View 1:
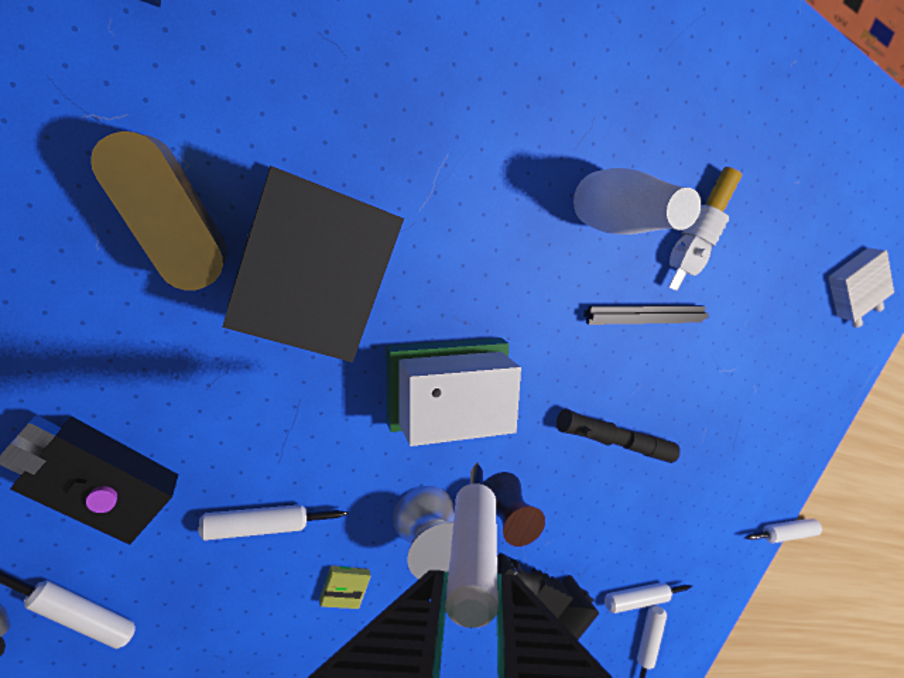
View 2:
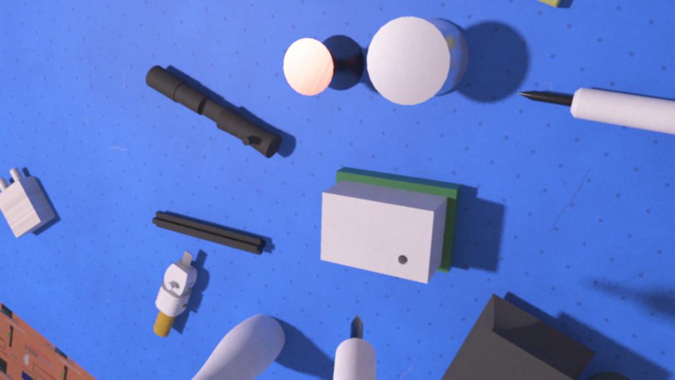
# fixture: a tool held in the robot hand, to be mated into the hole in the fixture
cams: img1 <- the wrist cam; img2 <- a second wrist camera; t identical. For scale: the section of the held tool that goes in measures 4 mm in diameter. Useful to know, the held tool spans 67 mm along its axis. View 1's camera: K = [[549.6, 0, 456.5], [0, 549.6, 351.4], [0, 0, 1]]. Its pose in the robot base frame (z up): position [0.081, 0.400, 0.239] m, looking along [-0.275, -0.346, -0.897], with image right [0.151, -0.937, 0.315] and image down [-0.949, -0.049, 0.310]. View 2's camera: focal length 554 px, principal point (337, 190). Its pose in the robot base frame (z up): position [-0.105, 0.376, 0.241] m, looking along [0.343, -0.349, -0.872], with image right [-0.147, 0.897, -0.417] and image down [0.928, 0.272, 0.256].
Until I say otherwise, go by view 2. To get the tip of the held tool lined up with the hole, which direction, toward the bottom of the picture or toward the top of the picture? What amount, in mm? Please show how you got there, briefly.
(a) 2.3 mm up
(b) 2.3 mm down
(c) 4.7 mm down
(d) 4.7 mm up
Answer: Tip at (357, 315), hole at (402, 259)
Gap along the axis ≈ 55.4 mm
Pushed straight in, it lands at (408, 255)
Its miss has a component of 5.0 px toward the top of the picture
Scale that way ≈ 2.19 px/mm
Offset = 5.0 / 2.19 = 2.3 mm
Final answer: b
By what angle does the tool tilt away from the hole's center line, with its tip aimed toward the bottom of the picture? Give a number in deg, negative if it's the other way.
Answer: -1
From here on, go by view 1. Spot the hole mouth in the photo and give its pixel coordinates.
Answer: (436, 393)
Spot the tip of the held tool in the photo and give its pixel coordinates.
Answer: (477, 462)
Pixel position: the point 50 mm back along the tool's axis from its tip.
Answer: (473, 562)
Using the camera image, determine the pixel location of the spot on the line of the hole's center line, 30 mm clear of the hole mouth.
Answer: (459, 423)
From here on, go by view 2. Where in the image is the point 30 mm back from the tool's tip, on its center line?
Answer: (355, 370)
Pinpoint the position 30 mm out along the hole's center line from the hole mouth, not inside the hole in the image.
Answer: (377, 288)
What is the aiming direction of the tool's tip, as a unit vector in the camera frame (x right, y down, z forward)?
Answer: [0.05, -0.30, 0.95]
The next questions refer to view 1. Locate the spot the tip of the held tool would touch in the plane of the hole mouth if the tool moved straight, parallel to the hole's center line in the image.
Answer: (431, 398)
